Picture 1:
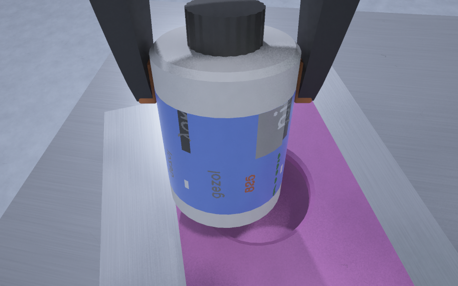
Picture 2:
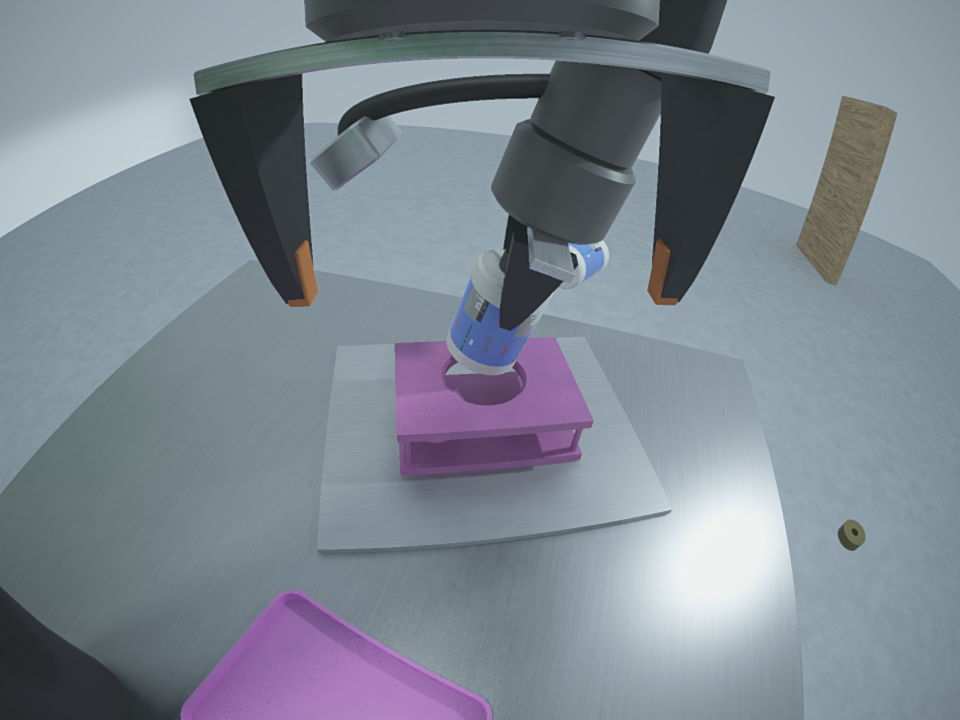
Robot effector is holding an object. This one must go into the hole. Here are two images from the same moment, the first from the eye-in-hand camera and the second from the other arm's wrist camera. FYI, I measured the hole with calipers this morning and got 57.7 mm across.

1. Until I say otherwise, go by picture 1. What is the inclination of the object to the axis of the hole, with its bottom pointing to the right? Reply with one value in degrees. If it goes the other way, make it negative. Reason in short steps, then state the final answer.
Bottom at [225, 185]
50 mm back along its center line: [225, 96]
If it were straight, that would be at [217, 119]
The difference has a component of 8.0 px to the right
At about 2.65 px/mm, that's 8.0 / 2.65 = 3.0 mm
Its top leans asin(3.0 / 50) = 3° that way, so its bottom points to the left
Answer: -3
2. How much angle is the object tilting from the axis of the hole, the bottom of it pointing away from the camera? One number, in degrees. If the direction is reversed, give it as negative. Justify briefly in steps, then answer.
Bottom at [225, 185]
50 mm back along its center line: [225, 96]
If it were straight, that would be at [217, 119]
The difference has a component of 26.5 px further from the camera
At about 1.96 px/mm, that's 26.5 / 1.96 = 13.5 mm
Its top leans asin(13.5 / 50) = 16° that way, so its bottom points nearer to the camera
Answer: -16
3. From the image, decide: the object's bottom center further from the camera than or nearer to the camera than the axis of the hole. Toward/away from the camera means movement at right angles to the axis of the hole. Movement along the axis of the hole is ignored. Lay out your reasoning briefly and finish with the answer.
Picture 1: bottom at [225, 185], hole at [255, 186]
Picture 2: bottom at [480, 349], hole at [484, 375]
Let g be the gap along the axis, d the offset away from picture 1's camera, and s the offset to the right in picture 1
s ≈ -15.0 mm
In picture 1 it looks 0.1 mm out along the axis: 0.46 g + 0.88 d + 0.09 s = 0.1
In picture 2 it looks 18.1 mm out along the axis: 0.76 g + 0.01 d - 0.65 s = 18.1
Solving: g = 11.0 mm, d = -4.1 mm
Answer: nearer
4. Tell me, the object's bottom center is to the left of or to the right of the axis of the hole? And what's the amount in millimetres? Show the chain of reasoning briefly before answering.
Bottom at [225, 185], hole at [255, 186]
Gap along the axis ≈ 11.0 mm
Pushed straight in, it lands at [227, 195]
Its miss has a component of 28.6 px to the left
Scale that way ≈ 1.9 px/mm
Offset = 28.6 / 1.9 = 15.1 mm
Answer: 15.1 mm left
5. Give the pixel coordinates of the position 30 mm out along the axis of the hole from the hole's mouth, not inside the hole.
[256, 155]
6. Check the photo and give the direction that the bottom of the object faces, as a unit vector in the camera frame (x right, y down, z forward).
[0.00, 0.79, 0.61]
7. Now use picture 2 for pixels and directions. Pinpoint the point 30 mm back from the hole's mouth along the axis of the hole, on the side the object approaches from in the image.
[487, 341]
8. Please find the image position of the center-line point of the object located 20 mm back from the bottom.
[489, 329]
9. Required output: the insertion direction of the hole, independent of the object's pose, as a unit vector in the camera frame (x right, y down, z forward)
[-0.08, 0.78, 0.62]
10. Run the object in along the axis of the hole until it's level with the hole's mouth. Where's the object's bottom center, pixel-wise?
[479, 361]
